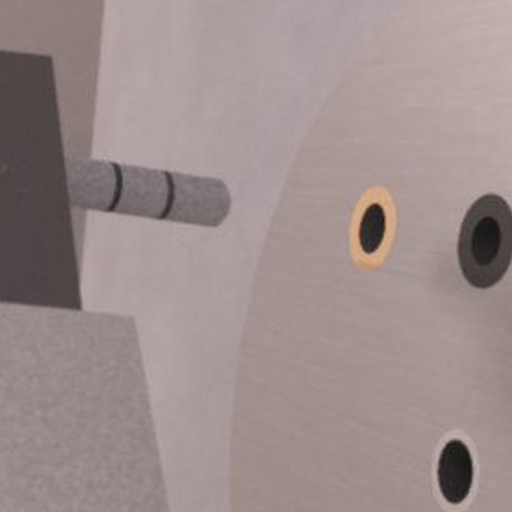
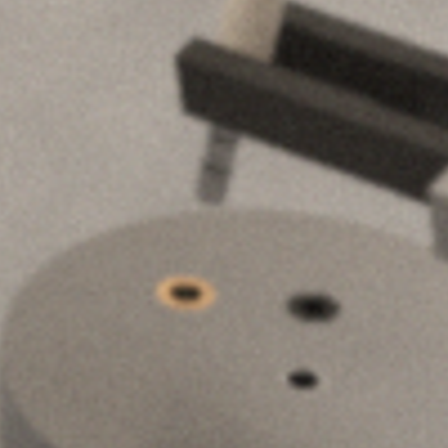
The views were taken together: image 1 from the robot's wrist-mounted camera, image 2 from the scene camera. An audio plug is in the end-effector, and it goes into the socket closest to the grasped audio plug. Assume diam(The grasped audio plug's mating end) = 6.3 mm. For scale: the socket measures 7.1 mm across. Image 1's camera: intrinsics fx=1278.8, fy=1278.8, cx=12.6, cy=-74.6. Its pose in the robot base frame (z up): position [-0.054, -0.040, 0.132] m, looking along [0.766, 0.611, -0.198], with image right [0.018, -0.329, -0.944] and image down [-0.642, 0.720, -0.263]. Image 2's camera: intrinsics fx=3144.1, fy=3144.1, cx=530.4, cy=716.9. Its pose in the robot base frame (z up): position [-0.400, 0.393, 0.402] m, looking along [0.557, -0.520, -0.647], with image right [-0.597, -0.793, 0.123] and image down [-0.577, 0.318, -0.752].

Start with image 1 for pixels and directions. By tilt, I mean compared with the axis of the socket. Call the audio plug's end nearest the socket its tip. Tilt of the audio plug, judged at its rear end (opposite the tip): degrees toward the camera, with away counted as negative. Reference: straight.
8.0°
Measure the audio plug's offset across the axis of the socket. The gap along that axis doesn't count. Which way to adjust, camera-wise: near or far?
Far.
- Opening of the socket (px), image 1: [372, 228]
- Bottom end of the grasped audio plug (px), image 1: [222, 204]
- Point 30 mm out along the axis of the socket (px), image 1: [174, 180]
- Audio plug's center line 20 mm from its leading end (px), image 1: [86, 183]
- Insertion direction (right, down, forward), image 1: [0.94, 0.26, 0.20]
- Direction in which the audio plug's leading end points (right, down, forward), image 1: [0.92, 0.20, 0.34]
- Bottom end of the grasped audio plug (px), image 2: [209, 199]
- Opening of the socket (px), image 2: [186, 293]
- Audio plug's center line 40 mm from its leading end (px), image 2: [247, 35]
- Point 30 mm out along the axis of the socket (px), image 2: [193, 167]
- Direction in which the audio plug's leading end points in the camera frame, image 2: [-0.25, 0.68, 0.69]
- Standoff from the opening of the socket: 24.2 mm
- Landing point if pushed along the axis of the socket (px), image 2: [202, 299]
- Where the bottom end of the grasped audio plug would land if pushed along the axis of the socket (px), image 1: [384, 243]
